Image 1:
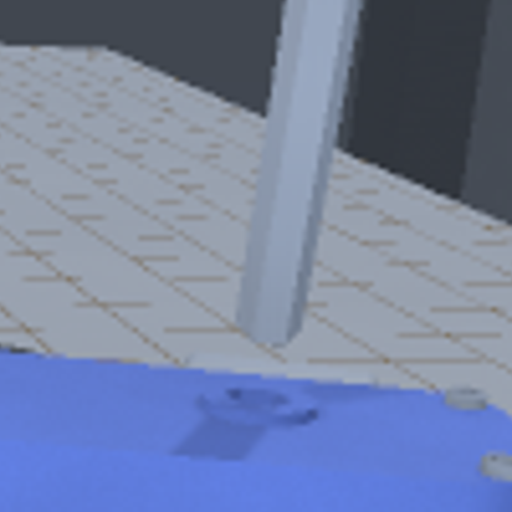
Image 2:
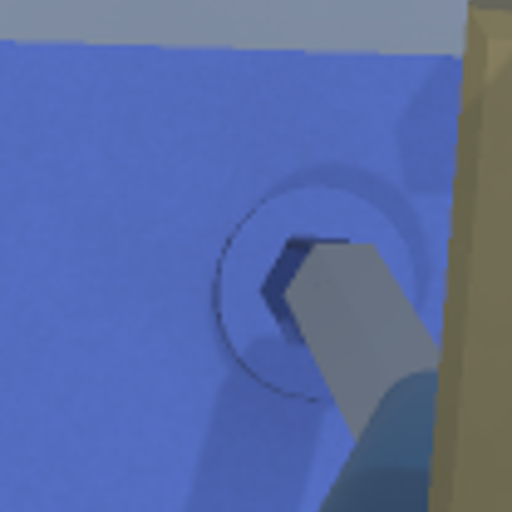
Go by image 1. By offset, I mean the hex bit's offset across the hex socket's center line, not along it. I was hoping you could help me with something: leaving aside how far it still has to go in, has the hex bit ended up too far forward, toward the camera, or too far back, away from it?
forward
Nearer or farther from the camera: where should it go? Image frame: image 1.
farther
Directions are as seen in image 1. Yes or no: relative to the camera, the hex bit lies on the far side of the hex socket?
No
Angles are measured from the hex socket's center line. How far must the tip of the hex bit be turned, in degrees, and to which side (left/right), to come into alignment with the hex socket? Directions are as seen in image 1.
2.1 degrees, right
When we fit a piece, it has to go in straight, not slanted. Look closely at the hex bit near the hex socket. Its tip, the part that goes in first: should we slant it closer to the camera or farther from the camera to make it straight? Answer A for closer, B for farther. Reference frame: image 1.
A
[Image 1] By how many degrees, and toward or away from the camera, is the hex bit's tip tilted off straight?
21.1 degrees, away from the camera.
